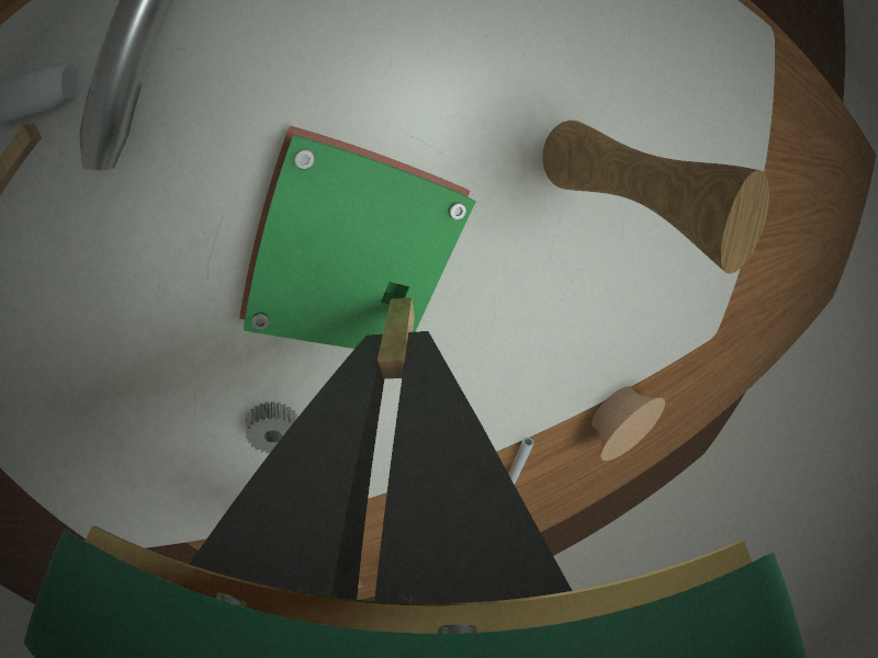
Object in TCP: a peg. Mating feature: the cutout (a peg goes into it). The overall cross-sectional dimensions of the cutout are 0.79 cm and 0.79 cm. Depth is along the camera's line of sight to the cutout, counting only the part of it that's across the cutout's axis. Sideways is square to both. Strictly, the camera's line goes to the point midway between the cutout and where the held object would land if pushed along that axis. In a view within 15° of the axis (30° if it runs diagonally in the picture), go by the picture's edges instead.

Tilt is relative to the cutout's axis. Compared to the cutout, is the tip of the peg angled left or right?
Right.
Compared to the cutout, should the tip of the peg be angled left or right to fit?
Left.
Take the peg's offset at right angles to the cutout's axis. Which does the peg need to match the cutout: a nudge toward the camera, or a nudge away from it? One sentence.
It needs a nudge toward the camera.
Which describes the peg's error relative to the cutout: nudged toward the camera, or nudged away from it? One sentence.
It's nudged away from the camera.
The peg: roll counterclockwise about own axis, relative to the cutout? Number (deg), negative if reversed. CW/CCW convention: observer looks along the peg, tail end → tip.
31
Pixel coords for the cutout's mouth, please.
[395, 294]
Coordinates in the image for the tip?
[402, 306]
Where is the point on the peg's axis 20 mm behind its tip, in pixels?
[396, 342]
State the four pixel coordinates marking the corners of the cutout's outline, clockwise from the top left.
[389, 282], [409, 287], [401, 306], [381, 301]
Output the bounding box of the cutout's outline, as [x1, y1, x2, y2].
[381, 282, 409, 306]
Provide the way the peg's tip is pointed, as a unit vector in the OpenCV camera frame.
[0.01, -0.59, 0.81]
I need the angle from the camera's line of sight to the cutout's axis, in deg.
32
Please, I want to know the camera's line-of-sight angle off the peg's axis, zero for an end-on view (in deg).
33
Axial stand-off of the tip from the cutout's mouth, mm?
4.1 mm
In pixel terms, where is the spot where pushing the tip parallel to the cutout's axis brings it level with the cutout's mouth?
[399, 301]
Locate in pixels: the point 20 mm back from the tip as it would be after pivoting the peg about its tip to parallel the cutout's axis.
[421, 339]
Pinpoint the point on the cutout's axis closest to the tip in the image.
[398, 299]
